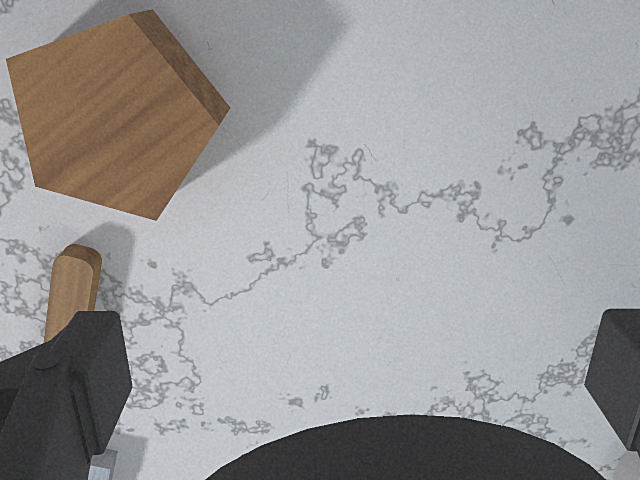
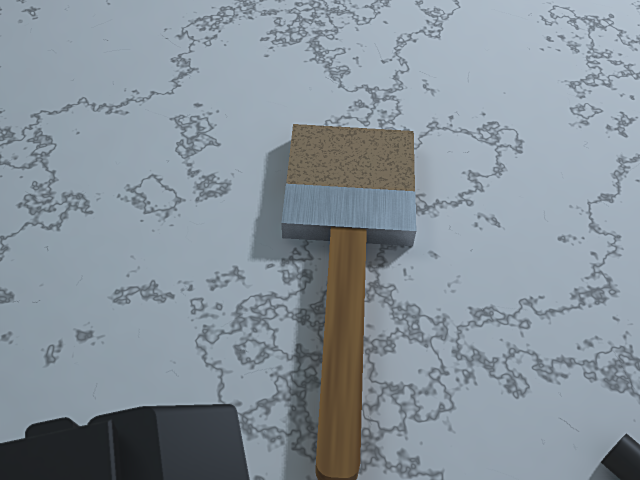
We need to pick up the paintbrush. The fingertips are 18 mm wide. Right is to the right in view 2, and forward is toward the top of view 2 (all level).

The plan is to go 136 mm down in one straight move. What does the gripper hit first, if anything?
The pentagonal block
